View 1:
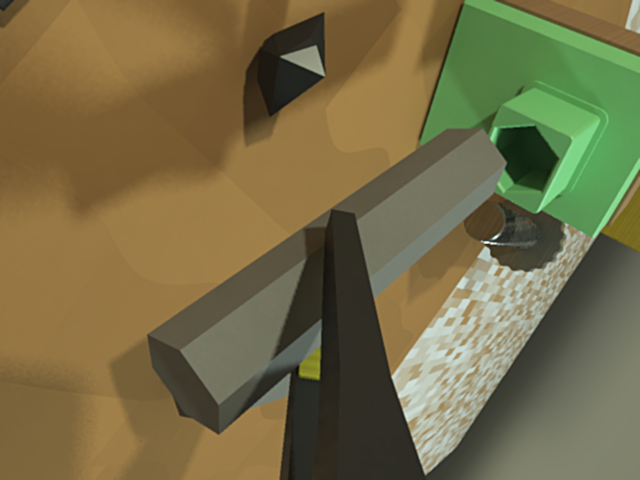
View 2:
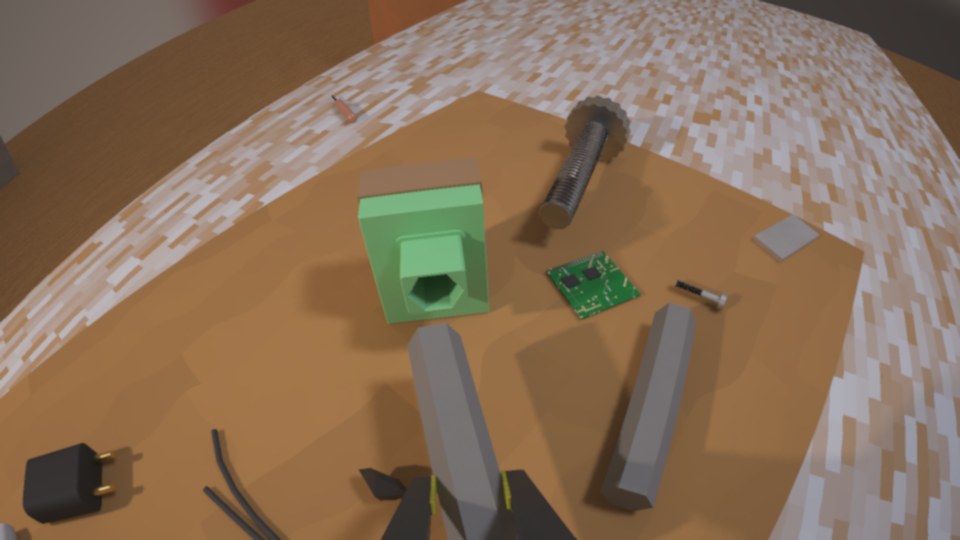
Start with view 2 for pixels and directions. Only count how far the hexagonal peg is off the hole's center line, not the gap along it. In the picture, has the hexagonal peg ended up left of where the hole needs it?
Yes
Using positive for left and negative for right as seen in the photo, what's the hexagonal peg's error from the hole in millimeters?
+2.1 mm
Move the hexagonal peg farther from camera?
No
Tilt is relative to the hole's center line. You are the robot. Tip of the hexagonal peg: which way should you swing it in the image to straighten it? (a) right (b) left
a
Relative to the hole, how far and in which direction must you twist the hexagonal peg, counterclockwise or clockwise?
Twist it 2.4° counterclockwise.
